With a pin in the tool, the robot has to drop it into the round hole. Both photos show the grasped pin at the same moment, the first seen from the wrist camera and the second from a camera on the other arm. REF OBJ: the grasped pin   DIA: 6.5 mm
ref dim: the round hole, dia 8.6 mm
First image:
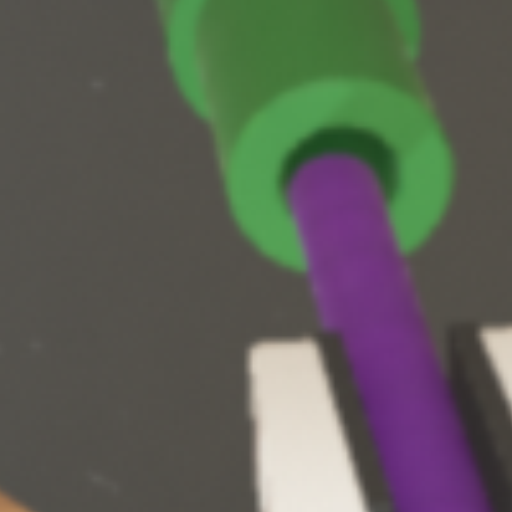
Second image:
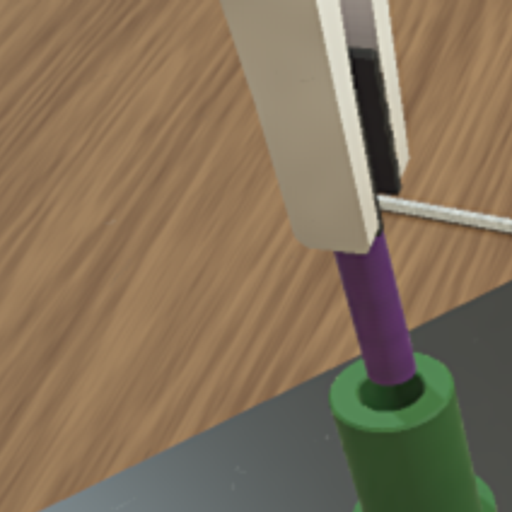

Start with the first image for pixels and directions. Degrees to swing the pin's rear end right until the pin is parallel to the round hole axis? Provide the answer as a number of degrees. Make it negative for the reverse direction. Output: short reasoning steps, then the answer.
Leading end at (334, 195)
30 mm back along its center line: (413, 450)
If it were straight, that would be at (416, 450)
The difference has a component of 3.0 px left
At about 16.83 px/mm, that's 3.0 / 16.83 = 0.2 mm
Its rear end leans asin(0.2 / 30) = 0° that way
So: 0
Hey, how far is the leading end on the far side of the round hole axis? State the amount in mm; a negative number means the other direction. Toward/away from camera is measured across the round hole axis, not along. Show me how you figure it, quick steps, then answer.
The first image: leading end at (334, 195), round hole at (341, 181)
The second image: leading end at (391, 369), round hole at (390, 388)
Let g be the gap along the axis, d the offset away from the first image's camera, and s the offset to the right in the first image
s ≈ -0.8 mm
In the first image it looks 0.8 mm out along the axis: 0.52 g + 0.86 d = 0.8
In the second image it looks 2.4 mm out along the axis: 0.78 g + 0.11 d - 0.62 s = 2.4
Solving: g = 2.5 mm, d = -0.6 mm
So: -0.6
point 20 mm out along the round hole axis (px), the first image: (392, 336)
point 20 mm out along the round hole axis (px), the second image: (357, 263)
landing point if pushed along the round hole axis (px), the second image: (395, 384)
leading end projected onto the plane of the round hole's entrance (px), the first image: (328, 177)
